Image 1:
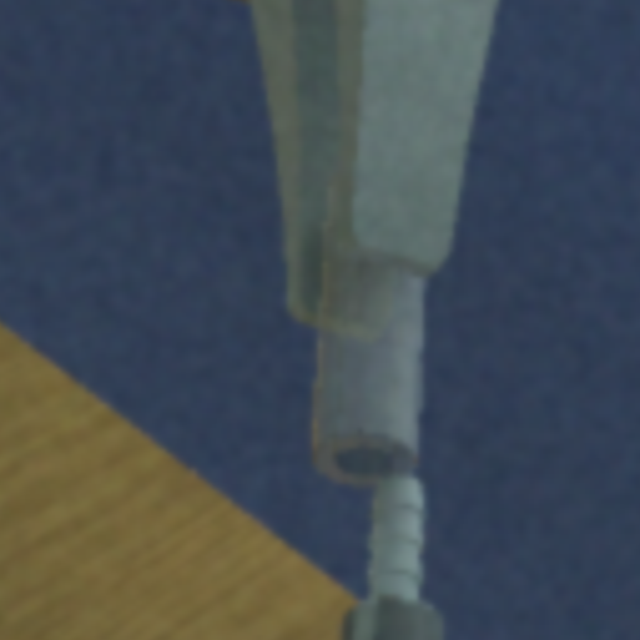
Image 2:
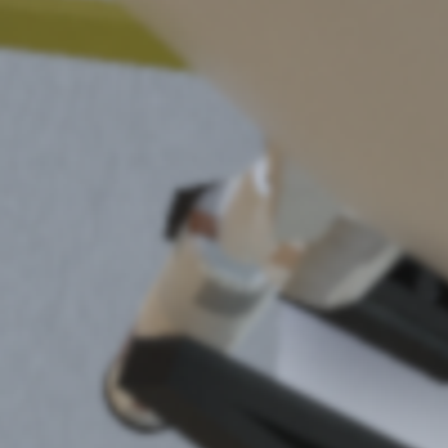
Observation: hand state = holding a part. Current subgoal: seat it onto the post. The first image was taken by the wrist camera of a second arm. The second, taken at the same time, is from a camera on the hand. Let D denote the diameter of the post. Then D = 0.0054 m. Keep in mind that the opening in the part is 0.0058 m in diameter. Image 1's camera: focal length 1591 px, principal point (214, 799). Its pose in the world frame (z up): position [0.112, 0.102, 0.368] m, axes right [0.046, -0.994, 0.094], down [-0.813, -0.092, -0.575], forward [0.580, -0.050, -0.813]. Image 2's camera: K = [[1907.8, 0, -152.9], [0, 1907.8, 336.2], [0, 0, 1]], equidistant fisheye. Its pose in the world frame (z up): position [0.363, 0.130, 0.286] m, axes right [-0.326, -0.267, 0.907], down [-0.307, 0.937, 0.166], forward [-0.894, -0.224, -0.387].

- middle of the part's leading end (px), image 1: (364, 461)
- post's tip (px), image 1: (398, 485)
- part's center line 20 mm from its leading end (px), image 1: (373, 285)
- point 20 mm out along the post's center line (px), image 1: (406, 311)
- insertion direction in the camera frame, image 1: [-0.07, 0.95, -0.29]
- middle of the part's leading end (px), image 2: (318, 240)
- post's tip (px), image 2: (282, 178)
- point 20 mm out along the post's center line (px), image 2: (342, 82)
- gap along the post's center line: 0 mm
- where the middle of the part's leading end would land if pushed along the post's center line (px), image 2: (317, 241)
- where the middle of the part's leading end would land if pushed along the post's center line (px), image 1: (364, 463)
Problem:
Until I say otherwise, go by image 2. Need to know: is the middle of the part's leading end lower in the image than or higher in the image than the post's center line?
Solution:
lower
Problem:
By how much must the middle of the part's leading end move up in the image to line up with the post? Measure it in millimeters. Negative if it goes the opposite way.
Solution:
5
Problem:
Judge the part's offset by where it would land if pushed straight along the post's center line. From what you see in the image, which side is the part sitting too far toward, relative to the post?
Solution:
The right
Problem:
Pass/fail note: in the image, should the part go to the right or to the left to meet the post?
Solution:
To the left
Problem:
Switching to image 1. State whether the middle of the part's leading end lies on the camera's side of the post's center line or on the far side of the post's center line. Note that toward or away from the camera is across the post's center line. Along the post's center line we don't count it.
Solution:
camera's side
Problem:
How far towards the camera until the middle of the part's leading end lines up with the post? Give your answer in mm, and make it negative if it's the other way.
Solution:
-4
